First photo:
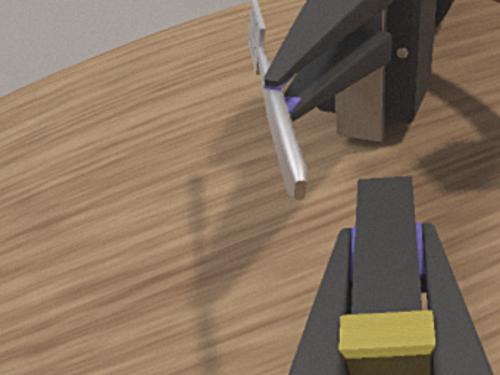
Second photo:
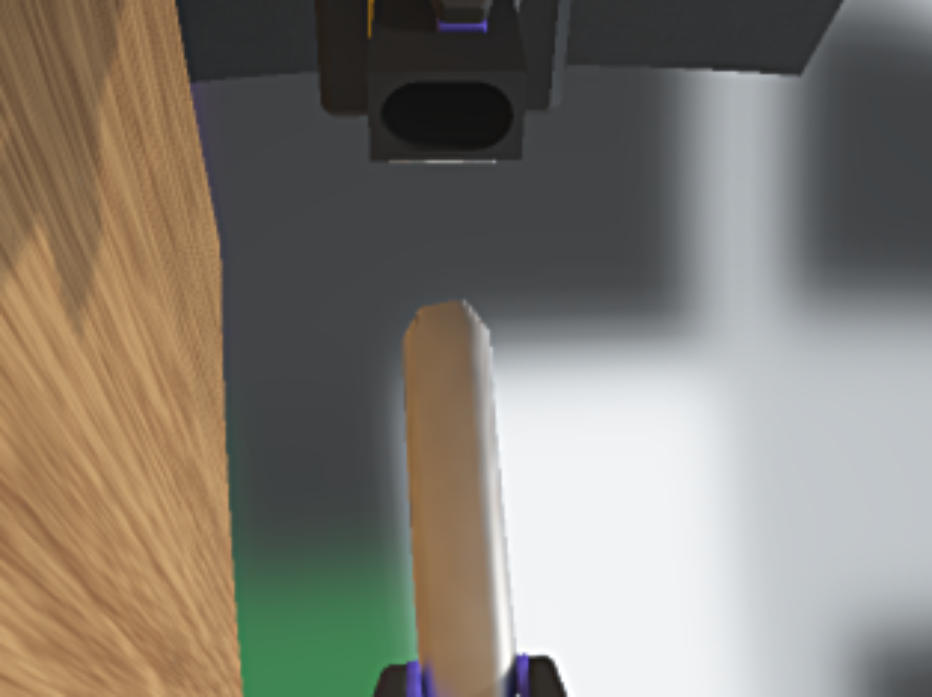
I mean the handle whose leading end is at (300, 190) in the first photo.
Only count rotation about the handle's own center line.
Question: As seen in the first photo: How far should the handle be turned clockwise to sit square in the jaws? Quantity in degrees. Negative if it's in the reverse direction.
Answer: -10

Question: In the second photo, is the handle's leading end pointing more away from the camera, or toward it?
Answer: away
